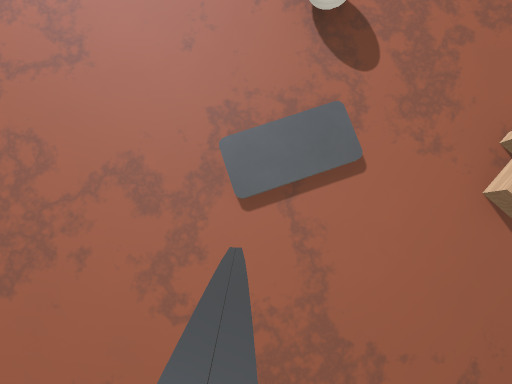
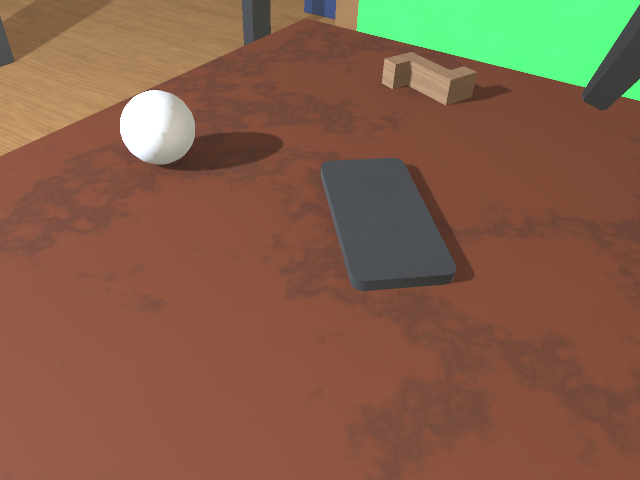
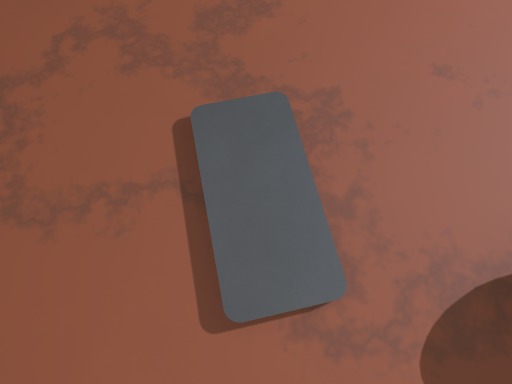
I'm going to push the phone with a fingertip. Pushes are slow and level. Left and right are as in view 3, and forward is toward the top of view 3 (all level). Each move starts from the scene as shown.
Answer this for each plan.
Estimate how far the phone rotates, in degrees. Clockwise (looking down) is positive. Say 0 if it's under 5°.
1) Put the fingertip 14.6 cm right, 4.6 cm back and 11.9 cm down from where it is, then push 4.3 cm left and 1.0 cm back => 0
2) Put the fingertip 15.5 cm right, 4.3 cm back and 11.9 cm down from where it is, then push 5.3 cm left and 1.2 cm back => 0
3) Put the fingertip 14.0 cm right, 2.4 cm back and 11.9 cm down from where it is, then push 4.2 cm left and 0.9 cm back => -18
